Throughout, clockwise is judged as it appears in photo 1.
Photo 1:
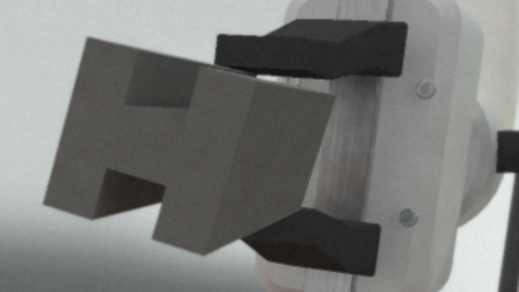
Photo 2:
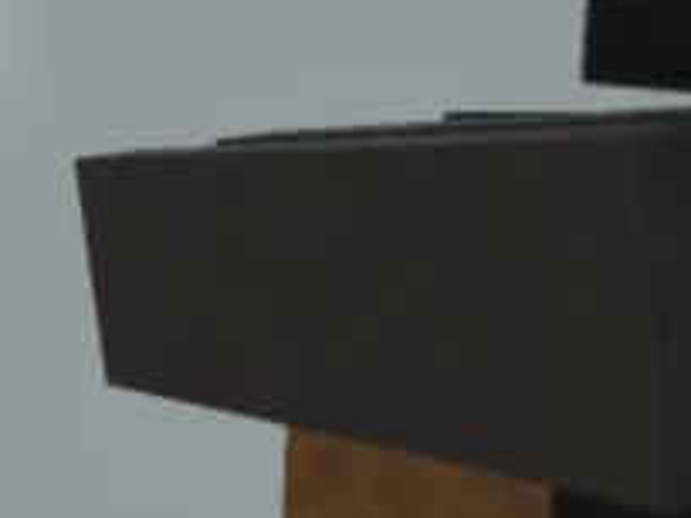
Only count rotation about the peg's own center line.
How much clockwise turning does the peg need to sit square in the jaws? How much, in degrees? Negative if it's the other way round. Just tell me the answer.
-11
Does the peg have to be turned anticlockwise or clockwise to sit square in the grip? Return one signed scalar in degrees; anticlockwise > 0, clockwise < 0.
11
